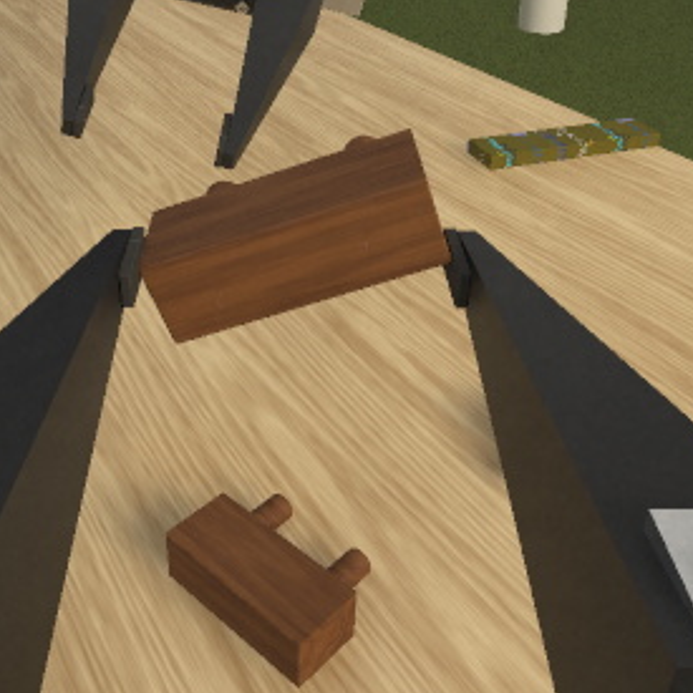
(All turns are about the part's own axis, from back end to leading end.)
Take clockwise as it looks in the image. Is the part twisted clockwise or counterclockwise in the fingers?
Counterclockwise
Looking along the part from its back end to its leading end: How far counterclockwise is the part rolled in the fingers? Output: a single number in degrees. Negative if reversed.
20
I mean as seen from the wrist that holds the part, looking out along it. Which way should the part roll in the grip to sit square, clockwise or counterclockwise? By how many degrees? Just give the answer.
20° clockwise
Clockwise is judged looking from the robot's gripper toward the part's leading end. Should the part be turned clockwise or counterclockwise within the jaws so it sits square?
Clockwise
